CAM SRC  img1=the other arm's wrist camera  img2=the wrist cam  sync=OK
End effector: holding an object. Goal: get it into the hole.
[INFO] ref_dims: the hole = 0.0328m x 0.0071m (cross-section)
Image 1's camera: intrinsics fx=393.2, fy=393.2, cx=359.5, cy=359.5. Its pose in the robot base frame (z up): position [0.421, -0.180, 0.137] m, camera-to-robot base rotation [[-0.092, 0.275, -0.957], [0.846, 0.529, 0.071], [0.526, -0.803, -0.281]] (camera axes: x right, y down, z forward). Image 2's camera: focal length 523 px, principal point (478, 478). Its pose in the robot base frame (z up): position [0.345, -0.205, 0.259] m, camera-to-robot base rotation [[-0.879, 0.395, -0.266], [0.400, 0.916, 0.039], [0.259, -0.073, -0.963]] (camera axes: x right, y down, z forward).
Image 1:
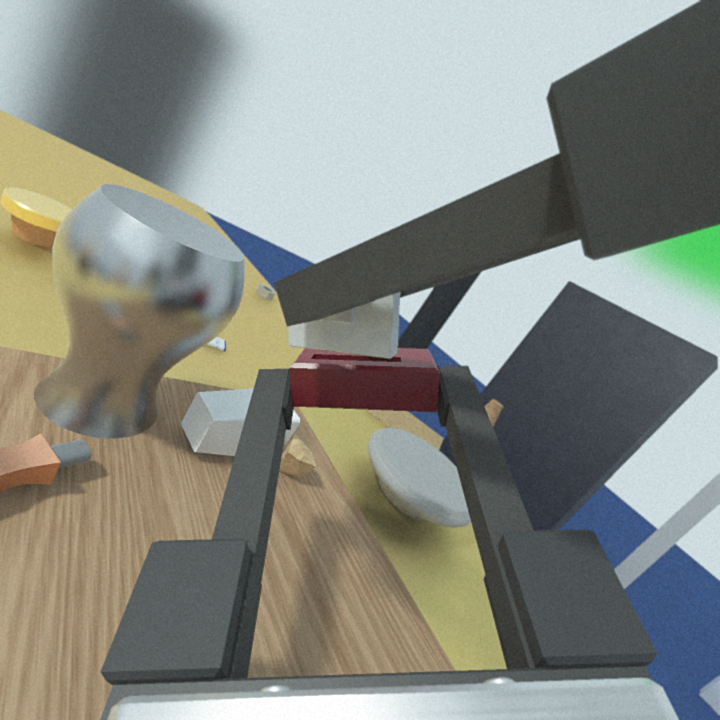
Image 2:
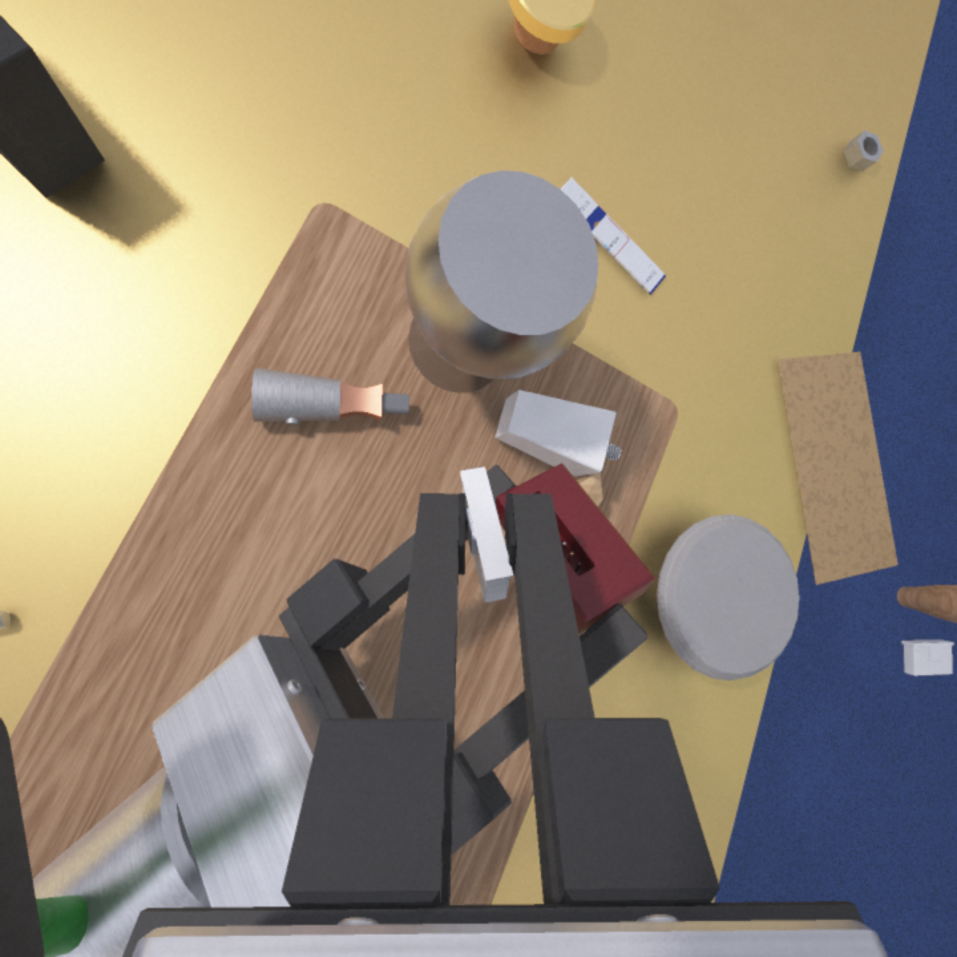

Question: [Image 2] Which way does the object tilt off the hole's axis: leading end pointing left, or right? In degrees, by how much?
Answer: 0°

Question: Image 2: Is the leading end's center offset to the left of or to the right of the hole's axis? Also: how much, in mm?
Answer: 22 mm left

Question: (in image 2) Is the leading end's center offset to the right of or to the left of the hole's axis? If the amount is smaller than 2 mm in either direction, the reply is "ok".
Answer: left

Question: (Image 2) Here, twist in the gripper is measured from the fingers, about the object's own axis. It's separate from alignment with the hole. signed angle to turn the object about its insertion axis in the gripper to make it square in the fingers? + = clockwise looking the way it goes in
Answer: +12°

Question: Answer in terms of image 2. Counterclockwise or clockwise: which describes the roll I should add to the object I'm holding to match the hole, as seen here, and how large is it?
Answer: Counterclockwise, 19°.

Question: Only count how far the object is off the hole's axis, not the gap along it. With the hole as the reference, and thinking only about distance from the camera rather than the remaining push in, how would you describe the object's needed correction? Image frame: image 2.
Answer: Further from the camera

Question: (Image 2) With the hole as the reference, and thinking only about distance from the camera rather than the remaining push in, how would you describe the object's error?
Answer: Closer to the camera than the target
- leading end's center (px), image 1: (341, 349)
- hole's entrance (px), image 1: (356, 358)
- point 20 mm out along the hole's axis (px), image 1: (357, 303)
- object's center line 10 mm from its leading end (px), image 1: (341, 315)
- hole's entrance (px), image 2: (557, 531)
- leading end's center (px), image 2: (483, 550)
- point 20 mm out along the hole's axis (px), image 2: (567, 502)
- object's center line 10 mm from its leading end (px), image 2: (484, 536)
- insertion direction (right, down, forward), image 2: [-0.02, 0.53, 0.85]
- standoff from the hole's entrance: 10 mm
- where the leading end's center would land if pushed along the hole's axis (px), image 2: (482, 563)
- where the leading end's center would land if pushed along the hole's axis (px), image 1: (341, 382)

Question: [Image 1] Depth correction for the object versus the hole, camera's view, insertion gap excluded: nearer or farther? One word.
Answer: farther

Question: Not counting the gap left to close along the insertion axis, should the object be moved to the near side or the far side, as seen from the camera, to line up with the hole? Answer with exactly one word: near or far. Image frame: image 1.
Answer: far
